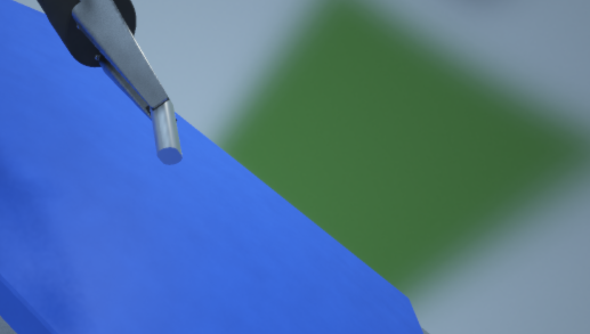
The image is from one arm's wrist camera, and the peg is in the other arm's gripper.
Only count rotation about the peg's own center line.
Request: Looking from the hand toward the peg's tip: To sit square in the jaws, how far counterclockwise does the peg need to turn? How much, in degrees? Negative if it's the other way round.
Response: 8.6
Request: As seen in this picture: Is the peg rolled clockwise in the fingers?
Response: No
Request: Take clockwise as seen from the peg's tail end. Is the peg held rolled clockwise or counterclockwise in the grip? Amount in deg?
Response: Clockwise, 8.6°
